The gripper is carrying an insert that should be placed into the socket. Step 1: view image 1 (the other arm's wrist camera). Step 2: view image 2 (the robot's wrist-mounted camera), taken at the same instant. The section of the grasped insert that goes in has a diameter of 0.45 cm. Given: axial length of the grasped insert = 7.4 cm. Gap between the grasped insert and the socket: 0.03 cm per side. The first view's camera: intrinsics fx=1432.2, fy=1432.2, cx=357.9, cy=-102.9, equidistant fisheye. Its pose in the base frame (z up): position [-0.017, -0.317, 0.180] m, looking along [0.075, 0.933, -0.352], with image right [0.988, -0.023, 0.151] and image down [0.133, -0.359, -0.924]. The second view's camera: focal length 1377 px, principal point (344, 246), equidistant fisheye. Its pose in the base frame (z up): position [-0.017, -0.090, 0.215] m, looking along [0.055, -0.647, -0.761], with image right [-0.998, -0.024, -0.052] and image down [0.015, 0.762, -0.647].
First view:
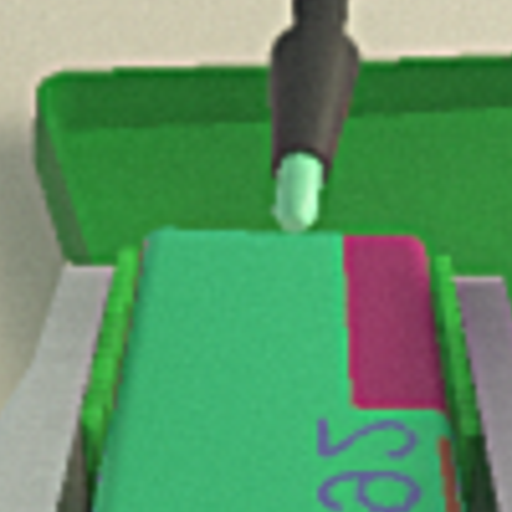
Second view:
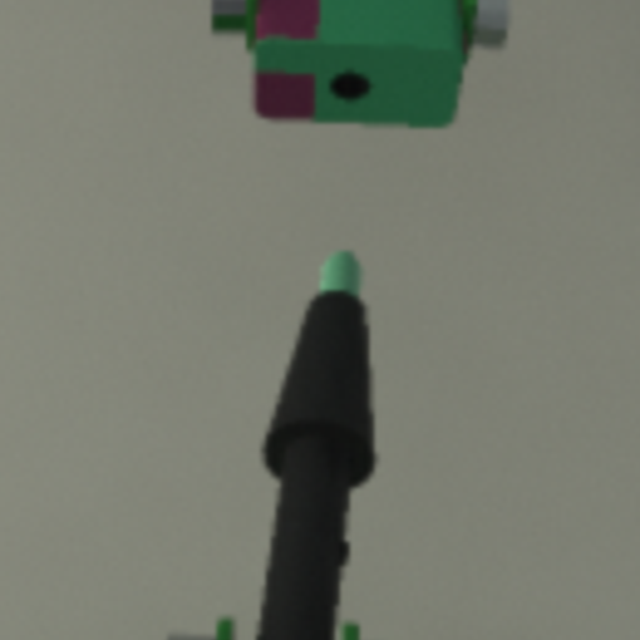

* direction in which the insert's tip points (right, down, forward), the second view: [0.08, -0.65, 0.76]
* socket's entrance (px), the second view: (350, 86)
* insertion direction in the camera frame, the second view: [0.02, -0.81, 0.59]
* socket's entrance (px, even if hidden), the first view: (293, 302)
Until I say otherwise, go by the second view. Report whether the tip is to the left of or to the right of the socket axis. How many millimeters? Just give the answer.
left, 0.2 mm
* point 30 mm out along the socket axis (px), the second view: (344, 291)
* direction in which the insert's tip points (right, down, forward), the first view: [-0.05, 0.49, -0.87]
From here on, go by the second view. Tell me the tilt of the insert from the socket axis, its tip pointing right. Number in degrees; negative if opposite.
4
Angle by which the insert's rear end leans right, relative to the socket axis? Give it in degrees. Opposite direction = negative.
-4
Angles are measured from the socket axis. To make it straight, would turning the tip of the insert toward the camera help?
Yes
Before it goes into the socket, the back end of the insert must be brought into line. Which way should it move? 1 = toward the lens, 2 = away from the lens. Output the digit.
2
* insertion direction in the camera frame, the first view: [0.03, 0.29, -0.96]
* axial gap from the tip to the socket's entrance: 22.3 mm
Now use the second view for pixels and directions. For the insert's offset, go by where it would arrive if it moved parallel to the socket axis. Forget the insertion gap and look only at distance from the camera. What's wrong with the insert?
Too far from the camera.
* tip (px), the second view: (344, 258)
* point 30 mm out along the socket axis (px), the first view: (295, 152)
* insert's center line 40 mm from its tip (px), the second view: (308, 539)
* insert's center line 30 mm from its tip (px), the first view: (315, 58)
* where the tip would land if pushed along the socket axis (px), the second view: (347, 111)
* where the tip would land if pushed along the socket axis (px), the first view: (291, 344)
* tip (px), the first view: (293, 224)
